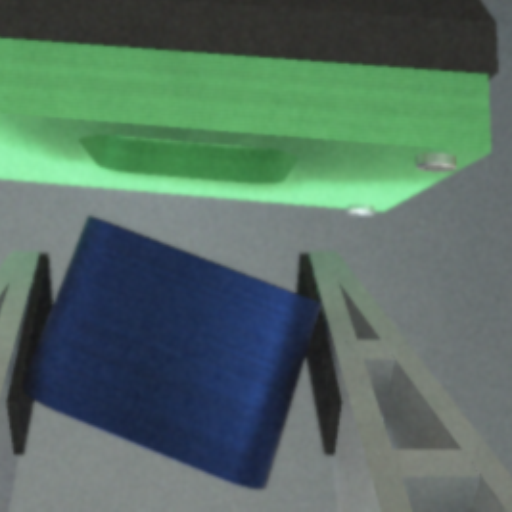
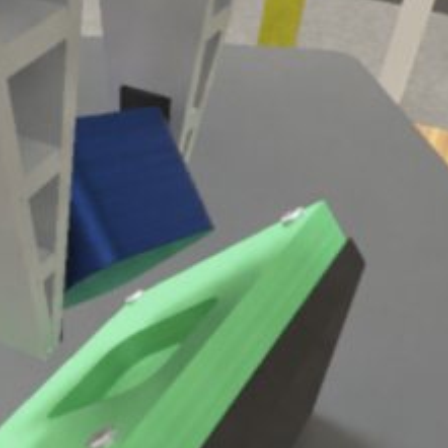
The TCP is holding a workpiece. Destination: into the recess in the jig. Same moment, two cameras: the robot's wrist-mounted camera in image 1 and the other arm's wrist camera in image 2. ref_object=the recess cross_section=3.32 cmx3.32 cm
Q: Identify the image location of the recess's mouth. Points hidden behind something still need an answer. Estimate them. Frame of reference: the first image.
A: [188, 162]

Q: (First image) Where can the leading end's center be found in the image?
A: [200, 260]

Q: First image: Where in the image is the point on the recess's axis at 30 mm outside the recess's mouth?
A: [172, 359]

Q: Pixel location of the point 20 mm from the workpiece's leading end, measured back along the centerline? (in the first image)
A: [151, 402]

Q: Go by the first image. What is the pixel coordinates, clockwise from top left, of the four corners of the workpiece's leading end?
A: [82, 211], [330, 305], [292, 298], [106, 227]

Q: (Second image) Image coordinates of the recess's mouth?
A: [131, 357]

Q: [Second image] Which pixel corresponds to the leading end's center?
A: [111, 279]

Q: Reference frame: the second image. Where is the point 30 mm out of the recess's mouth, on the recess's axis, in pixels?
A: [40, 228]

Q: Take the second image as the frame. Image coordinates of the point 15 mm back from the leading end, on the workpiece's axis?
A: [74, 201]

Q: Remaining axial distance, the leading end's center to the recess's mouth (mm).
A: 16 mm

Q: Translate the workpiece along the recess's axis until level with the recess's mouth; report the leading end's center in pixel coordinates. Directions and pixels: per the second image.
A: [160, 351]

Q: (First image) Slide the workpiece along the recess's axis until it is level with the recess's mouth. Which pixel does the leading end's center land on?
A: [209, 151]

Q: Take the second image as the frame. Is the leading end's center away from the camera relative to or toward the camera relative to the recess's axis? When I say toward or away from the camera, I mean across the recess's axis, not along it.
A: toward

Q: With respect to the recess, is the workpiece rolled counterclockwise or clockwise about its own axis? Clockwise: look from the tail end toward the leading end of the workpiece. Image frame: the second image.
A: clockwise

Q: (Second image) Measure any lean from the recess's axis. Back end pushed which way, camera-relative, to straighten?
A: Toward the camera.

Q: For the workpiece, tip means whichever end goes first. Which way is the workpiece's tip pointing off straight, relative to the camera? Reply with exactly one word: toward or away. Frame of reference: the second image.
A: toward

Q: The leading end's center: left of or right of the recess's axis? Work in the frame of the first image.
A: right

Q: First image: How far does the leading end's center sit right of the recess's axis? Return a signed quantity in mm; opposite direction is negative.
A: 3
